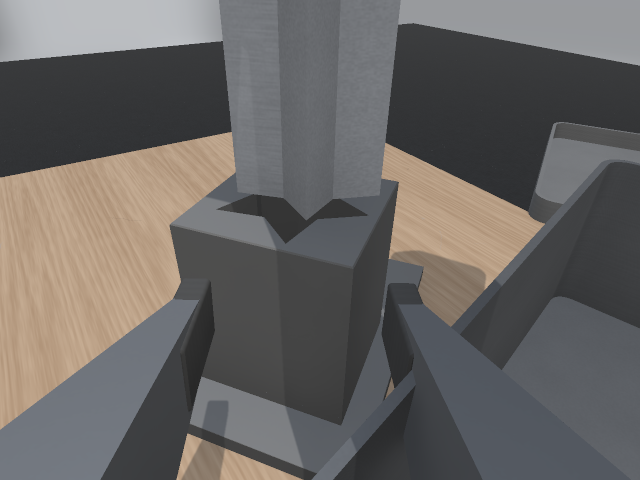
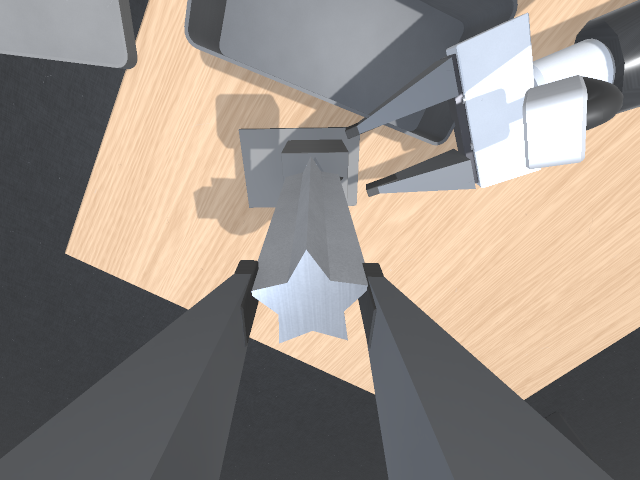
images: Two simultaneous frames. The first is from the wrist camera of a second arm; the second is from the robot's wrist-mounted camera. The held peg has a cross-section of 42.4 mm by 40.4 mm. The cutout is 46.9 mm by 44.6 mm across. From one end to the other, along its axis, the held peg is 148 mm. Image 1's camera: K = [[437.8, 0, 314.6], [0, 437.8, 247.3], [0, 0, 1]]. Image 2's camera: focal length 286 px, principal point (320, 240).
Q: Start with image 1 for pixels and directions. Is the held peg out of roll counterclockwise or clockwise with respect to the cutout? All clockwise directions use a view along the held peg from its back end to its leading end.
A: Counterclockwise
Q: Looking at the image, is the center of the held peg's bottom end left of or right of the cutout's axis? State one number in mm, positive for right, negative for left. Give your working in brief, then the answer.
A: Leading end at (309, 183), cutout at (294, 200)
Gap along the axis ≈ 5.7 mm
Pushed straight in, it lands at (309, 199)
Its miss has a component of 14.9 px right
Scale that way ≈ 3.14 px/mm
Offset = 14.9 / 3.14 = 4.7 mm
=> 4.7
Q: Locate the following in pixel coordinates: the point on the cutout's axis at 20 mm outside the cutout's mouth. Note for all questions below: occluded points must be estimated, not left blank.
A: (293, 139)
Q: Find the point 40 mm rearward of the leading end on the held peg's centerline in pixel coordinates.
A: (310, 44)
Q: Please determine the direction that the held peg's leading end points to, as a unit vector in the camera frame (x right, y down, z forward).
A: [-0.01, 0.82, 0.57]
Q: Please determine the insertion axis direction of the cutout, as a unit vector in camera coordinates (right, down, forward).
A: [-0.01, 0.82, 0.57]
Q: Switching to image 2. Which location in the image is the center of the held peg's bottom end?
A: (312, 184)
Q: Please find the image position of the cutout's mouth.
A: (315, 187)
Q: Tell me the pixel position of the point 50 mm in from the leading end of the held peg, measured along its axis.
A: (312, 206)
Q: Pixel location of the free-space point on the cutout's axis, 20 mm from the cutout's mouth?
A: (315, 194)
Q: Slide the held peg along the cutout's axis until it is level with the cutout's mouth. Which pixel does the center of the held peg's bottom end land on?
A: (312, 182)
